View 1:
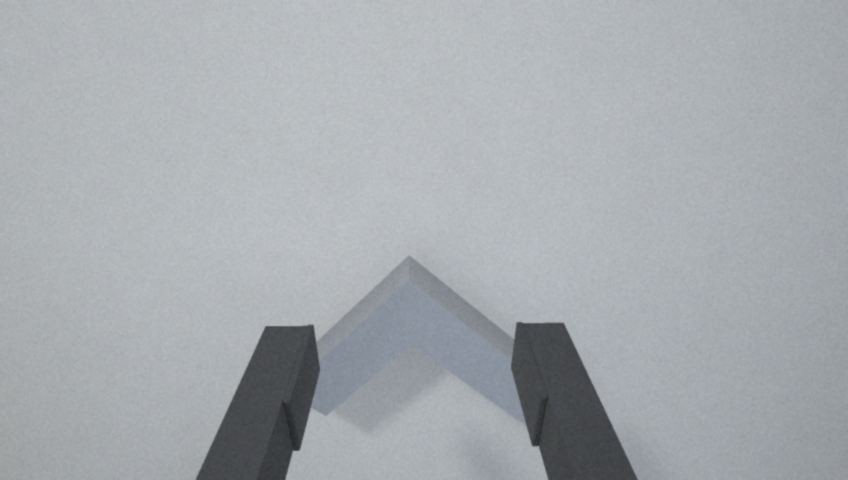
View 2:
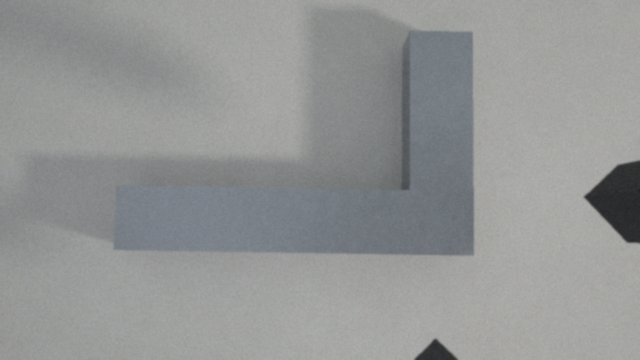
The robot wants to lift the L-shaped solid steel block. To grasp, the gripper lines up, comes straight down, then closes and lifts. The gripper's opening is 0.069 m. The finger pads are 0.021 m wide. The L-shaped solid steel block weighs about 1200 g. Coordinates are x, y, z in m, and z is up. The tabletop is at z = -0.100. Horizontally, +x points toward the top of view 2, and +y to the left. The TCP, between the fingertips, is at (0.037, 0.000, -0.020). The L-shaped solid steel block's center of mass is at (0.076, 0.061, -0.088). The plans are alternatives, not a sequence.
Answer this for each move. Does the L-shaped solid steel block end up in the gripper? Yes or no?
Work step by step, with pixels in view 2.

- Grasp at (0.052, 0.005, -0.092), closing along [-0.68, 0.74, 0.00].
Open fingertips: (407, 292) and (515, 190)
Their height above the table: 0.008 m
Way in: clear.
The fingers overlap it by 0.015 m from their tips.
They meet a corner or a slope.
That's too steep for friction to hold.
Answer: No

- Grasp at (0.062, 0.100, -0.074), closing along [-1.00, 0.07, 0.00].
Open fingertips: (245, 300) and (258, 140)
Their height above the table: 0.026 m
Way in: clear.
Between the pads: nothing. They close 0.003 m short of it.
Answer: No
